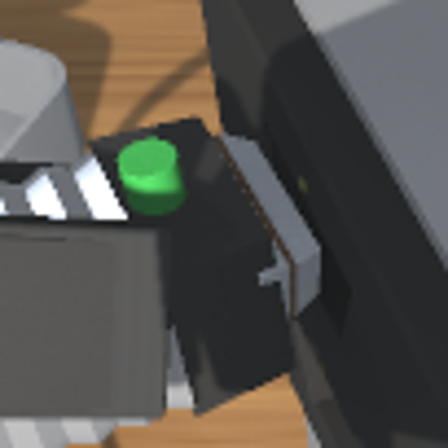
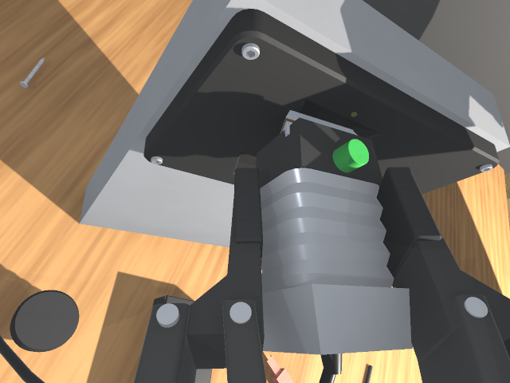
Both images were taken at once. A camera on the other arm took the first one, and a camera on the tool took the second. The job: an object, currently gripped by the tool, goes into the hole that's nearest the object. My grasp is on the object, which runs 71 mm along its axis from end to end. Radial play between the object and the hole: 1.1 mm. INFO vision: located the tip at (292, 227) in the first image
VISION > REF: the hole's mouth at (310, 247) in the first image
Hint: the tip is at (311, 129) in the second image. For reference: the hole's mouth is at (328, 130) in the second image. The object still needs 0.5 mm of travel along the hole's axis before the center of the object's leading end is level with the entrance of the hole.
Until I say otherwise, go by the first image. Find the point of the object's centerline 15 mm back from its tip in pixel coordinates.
(196, 260)

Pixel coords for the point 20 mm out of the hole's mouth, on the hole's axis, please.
(177, 287)

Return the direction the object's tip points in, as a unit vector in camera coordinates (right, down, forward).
[0.90, -0.36, 0.22]

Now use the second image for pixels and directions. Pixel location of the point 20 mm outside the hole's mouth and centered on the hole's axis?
(333, 181)

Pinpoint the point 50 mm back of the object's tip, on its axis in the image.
(324, 273)

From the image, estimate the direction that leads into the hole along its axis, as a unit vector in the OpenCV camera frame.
[0.00, -0.92, 0.39]

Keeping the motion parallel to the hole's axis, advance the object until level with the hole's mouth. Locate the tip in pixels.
(311, 127)

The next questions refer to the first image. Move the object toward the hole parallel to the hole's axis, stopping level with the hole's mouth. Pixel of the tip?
(296, 226)

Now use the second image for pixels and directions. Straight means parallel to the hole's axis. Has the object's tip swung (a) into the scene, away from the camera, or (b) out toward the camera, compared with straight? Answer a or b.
b

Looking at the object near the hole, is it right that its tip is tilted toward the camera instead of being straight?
Yes

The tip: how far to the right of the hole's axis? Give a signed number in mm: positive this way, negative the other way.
-5.8

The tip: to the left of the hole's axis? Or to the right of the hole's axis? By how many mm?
Left, 5.8 mm

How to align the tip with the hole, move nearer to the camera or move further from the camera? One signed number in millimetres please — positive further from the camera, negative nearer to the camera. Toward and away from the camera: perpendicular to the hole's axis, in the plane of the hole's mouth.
3.4

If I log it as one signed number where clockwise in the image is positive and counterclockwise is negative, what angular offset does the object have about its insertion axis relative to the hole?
-5°

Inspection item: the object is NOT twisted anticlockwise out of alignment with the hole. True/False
False

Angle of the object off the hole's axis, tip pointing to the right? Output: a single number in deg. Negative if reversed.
-1

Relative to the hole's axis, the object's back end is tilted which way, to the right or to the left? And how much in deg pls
Right, 1°
